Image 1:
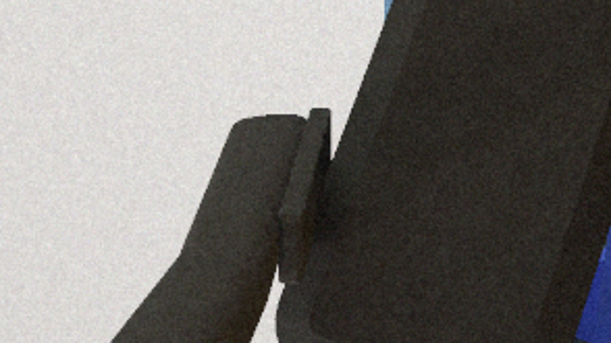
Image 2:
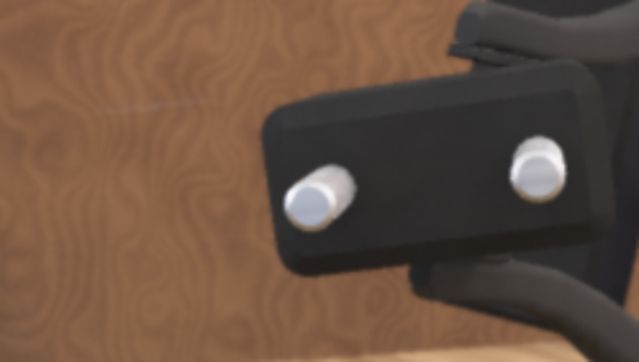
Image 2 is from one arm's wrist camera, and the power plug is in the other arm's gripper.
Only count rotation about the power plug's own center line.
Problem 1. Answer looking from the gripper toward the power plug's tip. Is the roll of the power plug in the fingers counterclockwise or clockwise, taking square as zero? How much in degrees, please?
18 deg clockwise
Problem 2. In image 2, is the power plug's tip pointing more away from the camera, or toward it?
toward
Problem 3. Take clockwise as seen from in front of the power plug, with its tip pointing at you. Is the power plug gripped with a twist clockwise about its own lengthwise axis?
no
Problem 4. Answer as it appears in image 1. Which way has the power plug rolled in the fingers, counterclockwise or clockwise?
clockwise
